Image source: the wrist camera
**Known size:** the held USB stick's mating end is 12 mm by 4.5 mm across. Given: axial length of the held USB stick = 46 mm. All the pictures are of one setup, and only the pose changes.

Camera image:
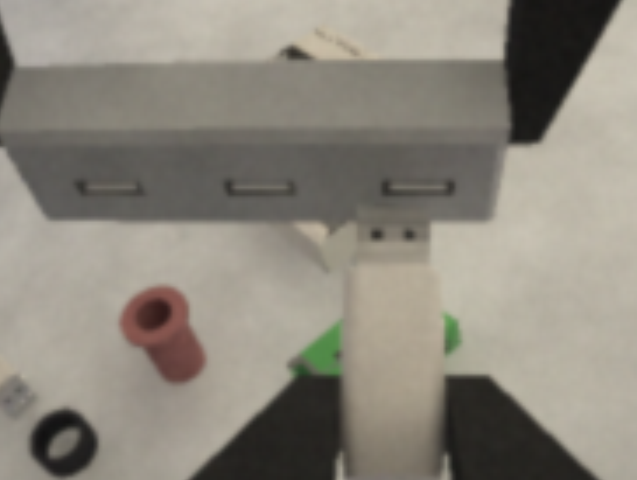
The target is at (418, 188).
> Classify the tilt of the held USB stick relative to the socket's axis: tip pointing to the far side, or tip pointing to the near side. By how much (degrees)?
0.0°
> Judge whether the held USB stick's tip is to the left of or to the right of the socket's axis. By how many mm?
left, 4.3 mm
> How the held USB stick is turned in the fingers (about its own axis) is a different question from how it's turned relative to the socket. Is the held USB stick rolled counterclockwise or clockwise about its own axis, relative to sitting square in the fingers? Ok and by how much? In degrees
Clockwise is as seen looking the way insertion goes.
clockwise, 2.5°
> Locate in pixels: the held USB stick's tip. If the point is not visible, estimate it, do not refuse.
(392, 212)
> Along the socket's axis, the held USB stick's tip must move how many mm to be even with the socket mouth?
4.2 mm

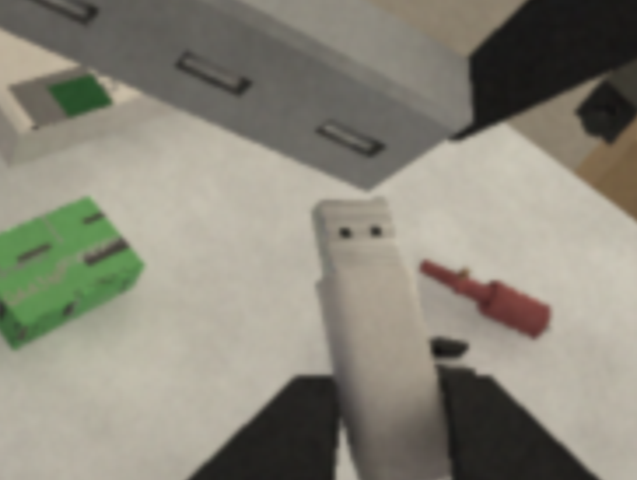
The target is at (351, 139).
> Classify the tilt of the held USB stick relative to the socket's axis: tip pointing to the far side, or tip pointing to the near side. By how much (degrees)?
near side, 10.4°
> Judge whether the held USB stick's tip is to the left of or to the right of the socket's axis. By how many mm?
left, 0.1 mm
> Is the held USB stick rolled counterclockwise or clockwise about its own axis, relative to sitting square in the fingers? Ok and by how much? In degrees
clockwise, 25.1°
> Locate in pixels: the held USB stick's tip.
(348, 204)
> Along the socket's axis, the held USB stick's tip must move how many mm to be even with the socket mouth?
12.9 mm

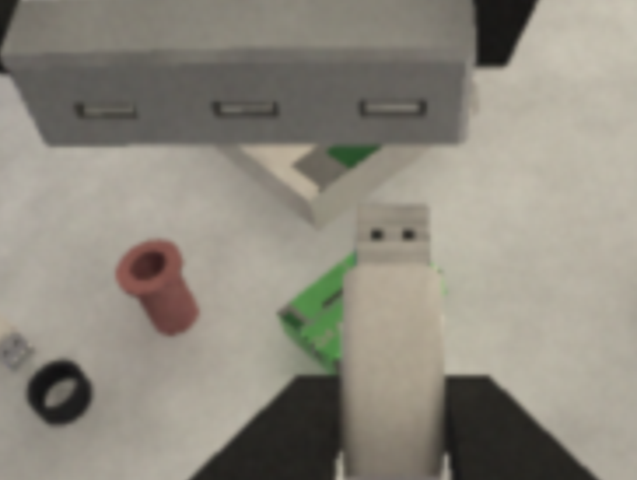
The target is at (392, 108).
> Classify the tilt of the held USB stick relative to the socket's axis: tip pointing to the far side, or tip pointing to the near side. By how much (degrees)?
0.0°
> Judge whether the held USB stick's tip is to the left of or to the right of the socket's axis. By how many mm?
0.0 mm
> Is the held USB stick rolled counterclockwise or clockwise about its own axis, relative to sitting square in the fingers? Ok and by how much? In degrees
0.0°
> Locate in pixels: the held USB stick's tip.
(392, 212)
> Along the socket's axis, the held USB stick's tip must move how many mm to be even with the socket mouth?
21.9 mm

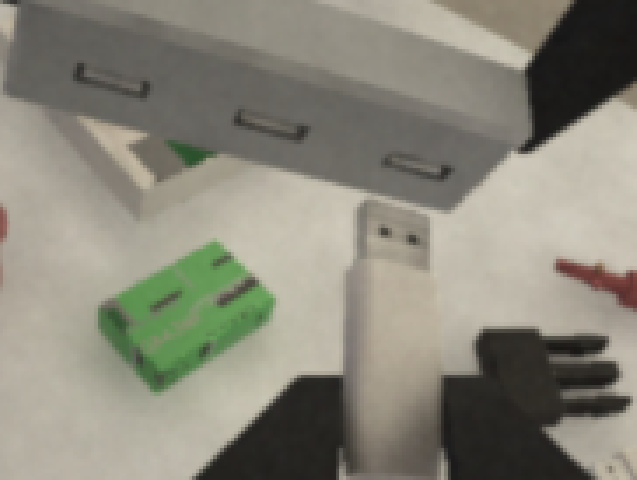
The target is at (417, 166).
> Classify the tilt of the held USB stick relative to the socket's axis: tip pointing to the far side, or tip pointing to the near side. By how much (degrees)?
0.0°
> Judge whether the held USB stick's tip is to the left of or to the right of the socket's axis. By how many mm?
left, 4.4 mm
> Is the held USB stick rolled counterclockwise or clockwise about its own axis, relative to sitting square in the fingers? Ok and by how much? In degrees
clockwise, 28.9°
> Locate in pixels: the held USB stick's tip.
(392, 212)
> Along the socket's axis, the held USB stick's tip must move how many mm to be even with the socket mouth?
9.5 mm

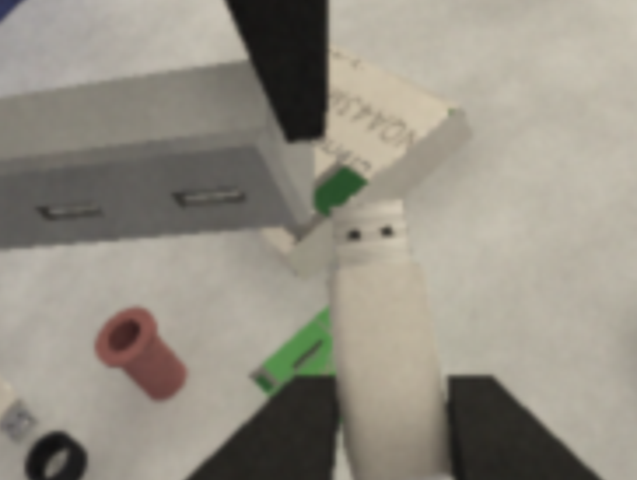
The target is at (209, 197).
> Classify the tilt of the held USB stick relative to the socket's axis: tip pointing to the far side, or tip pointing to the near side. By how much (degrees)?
near side, 2.7°
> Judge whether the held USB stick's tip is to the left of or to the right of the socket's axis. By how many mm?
right, 26.4 mm
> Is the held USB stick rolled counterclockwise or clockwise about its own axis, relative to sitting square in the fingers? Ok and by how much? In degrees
clockwise, 0.2°
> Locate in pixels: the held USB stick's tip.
(366, 208)
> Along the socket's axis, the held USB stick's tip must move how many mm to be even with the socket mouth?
1.3 mm
